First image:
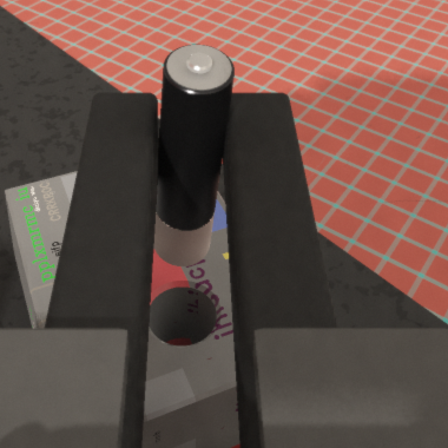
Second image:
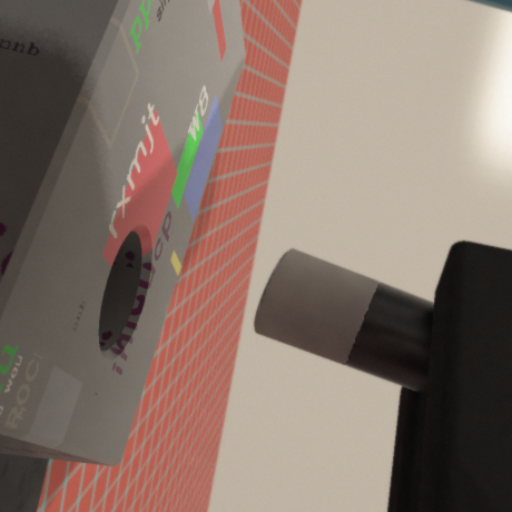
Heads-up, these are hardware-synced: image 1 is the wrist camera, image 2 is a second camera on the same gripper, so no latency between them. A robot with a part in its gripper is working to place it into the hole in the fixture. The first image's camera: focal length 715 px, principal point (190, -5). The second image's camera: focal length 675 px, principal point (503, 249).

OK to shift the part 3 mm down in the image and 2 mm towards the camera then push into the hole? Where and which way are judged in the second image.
Not yet. Swing the part's tail end 11° up in the image and 4° away from the camera, pivoting on its tip. Then make that move, and push it straight in.
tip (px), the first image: (181, 241)
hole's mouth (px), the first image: (182, 312)
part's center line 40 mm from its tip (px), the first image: (197, 85)
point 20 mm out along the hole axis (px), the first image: (181, 233)
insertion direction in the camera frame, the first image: [0.00, 0.89, 0.45]
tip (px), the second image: (271, 289)
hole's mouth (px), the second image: (127, 291)
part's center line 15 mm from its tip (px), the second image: (394, 334)
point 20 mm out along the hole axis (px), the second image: (317, 323)
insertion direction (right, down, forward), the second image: [-0.96, -0.19, -0.21]
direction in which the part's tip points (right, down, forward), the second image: [-0.92, -0.37, -0.13]
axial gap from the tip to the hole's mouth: 14 mm
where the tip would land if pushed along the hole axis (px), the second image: (140, 266)
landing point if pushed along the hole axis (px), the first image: (181, 295)
